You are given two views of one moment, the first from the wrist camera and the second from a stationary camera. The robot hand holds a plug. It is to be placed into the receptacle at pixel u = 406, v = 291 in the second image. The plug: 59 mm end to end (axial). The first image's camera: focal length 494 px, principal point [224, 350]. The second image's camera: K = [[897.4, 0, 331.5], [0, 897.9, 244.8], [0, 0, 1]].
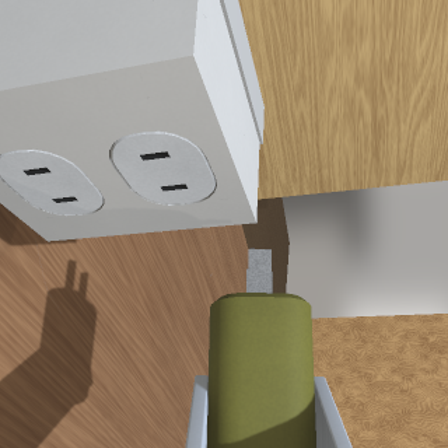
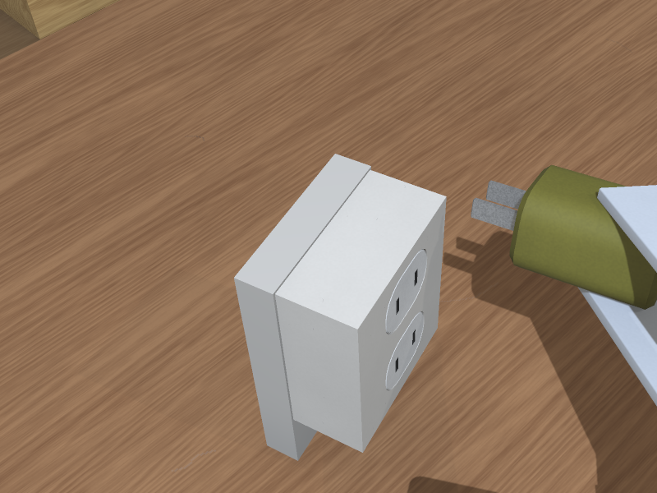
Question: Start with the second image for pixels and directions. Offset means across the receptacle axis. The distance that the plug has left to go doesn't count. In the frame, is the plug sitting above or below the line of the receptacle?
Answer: Above
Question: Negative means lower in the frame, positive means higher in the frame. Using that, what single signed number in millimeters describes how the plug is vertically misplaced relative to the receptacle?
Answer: +34.9 mm
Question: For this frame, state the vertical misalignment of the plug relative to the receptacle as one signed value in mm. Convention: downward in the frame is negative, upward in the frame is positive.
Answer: +34.9 mm
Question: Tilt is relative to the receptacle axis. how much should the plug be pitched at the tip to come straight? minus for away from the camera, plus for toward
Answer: +2°
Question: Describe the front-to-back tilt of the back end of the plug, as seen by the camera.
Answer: Leaning toward the camera
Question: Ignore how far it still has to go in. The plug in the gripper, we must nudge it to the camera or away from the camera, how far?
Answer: To the camera, 6.7 mm.
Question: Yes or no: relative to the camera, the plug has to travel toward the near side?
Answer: Yes
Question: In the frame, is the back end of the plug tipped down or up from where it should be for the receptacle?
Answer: up
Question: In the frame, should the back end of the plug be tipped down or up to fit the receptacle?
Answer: down
